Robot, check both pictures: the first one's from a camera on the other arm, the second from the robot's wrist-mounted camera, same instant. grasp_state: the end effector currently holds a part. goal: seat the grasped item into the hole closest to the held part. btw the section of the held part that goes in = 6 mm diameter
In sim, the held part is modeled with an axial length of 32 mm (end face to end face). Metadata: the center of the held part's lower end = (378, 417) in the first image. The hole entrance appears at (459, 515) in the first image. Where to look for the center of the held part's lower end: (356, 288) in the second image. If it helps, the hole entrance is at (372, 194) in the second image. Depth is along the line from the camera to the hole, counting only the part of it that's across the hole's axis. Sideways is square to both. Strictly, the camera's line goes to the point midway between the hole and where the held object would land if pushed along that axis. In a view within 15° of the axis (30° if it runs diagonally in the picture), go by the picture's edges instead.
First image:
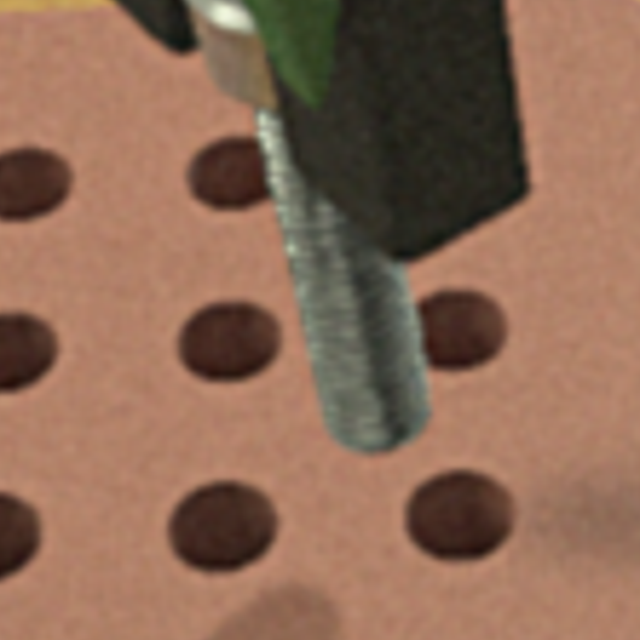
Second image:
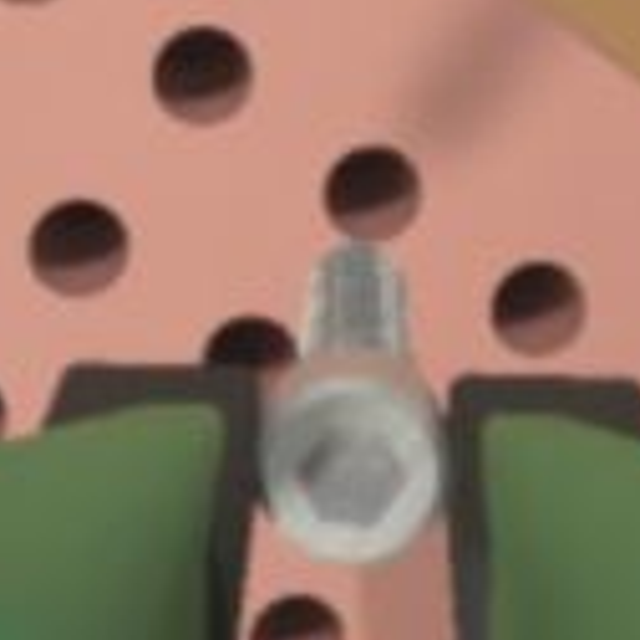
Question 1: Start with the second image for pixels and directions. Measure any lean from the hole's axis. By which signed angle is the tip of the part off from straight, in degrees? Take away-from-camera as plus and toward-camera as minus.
+3.5°
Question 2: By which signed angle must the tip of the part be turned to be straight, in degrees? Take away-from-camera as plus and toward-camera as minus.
-3.5°
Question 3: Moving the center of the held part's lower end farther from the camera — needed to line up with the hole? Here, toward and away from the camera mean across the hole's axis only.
No
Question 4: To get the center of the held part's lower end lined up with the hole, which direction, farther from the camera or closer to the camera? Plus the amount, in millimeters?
Closer, 2.0 mm
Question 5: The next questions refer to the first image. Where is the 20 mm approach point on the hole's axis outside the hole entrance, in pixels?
(437, 294)
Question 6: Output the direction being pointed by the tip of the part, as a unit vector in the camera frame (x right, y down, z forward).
[0.13, 0.69, 0.71]
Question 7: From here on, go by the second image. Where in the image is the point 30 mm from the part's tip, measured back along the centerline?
(351, 464)
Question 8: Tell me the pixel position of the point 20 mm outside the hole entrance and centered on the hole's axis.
(415, 286)
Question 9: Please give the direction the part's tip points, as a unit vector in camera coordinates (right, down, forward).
[0.01, -0.11, 0.99]
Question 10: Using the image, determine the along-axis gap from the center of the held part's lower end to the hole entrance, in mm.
9.8 mm
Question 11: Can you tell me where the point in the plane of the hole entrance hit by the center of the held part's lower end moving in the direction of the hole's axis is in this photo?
(339, 243)
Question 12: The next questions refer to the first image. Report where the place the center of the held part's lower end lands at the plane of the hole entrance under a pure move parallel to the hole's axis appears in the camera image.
(392, 519)
